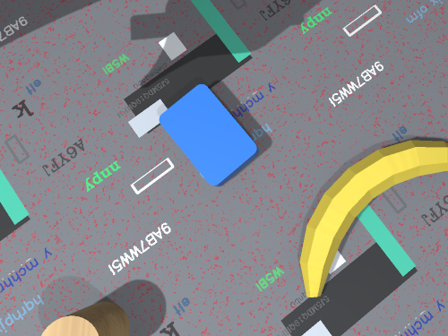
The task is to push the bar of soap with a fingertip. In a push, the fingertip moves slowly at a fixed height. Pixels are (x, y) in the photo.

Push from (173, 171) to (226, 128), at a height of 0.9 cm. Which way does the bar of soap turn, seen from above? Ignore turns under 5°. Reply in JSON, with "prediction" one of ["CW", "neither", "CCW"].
{"prediction": "CCW"}
